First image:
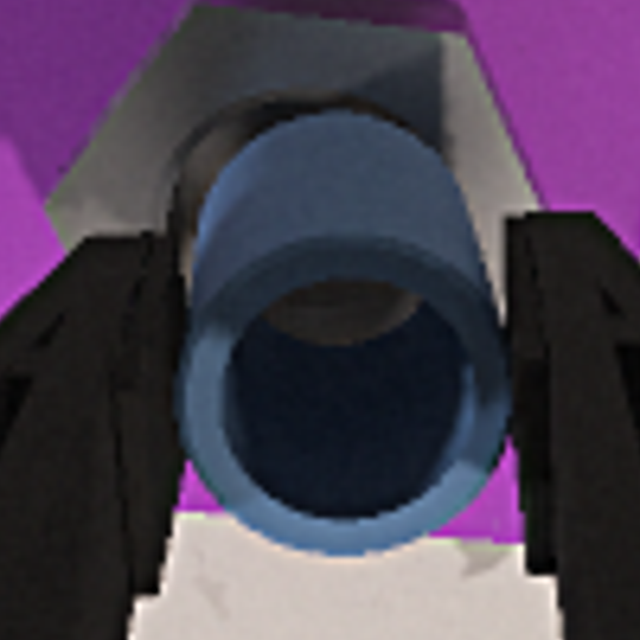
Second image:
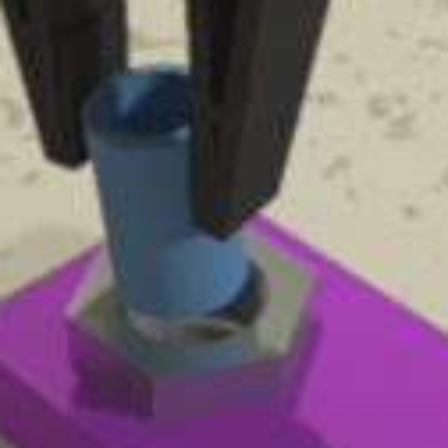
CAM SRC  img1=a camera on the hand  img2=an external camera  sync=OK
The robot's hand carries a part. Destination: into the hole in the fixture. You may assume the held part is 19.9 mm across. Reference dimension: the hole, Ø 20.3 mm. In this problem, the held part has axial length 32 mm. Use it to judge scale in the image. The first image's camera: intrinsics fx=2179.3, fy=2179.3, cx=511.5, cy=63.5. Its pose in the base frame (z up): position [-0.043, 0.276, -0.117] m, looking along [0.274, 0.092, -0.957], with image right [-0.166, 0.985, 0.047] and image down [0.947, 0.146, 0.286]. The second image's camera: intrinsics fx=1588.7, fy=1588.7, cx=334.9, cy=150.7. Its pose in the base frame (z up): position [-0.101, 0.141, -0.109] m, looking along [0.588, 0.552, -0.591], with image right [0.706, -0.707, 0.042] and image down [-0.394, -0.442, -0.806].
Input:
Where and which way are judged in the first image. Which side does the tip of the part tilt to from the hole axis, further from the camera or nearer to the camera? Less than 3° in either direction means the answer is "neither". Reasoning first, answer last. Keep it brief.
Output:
If it were straight, the part would be seen about 21° from end-on
It's seen about 16° from end-on
Its tail end leans 21 - 16 = 5° nearer to the camera, so its tip points further from the camera
=> Further

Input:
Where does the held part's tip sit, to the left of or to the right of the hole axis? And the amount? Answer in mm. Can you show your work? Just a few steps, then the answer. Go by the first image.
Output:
Tip at (336, 247), hole at (305, 235)
Gap along the axis ≈ 2.4 mm
Pushed straight in, it lands at (337, 235)
Its miss has a component of 31.6 px to the right
Scale that way ≈ 13.73 px/mm
Offset = 31.6 / 13.73 = 2.3 mm
=> 2.3 mm right

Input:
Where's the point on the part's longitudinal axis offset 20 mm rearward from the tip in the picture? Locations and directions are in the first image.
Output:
(343, 336)

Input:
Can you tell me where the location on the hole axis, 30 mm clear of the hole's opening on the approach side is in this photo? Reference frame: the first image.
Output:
(283, 416)

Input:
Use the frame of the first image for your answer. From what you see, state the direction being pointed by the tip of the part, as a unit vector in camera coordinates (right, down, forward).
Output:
[-0.10, -0.20, 0.97]

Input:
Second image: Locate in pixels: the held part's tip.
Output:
(180, 272)

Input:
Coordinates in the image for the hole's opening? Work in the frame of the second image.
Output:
(193, 291)

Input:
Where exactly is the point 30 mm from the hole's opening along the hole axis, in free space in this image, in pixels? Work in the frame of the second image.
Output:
(190, 126)

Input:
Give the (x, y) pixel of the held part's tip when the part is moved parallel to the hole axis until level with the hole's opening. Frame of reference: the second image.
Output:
(181, 284)
